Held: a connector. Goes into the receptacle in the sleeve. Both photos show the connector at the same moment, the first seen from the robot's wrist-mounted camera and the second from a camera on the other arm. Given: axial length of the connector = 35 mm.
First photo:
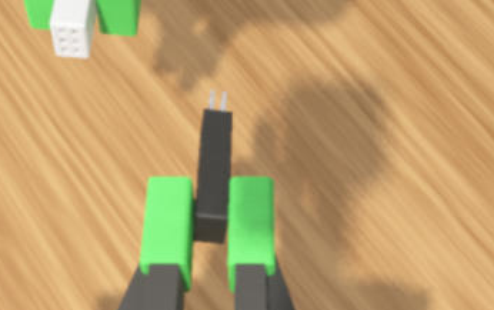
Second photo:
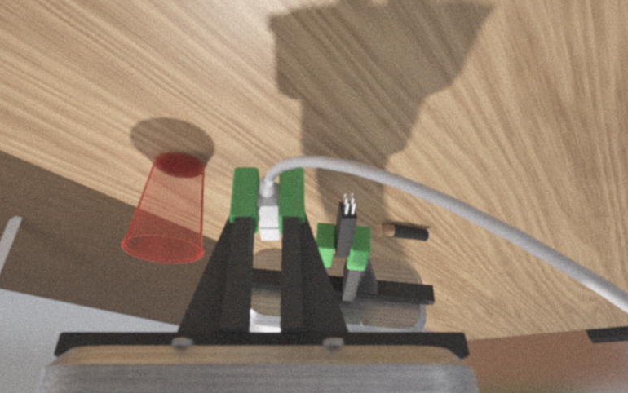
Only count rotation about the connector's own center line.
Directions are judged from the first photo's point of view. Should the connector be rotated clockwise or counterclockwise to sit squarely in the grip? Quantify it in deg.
9 degrees counterclockwise
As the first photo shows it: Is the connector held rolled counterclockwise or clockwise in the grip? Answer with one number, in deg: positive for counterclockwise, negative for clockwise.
-9
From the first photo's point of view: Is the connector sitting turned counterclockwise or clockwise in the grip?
Clockwise
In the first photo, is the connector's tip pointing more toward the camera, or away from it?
Away
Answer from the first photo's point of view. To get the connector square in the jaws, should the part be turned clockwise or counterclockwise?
Counterclockwise
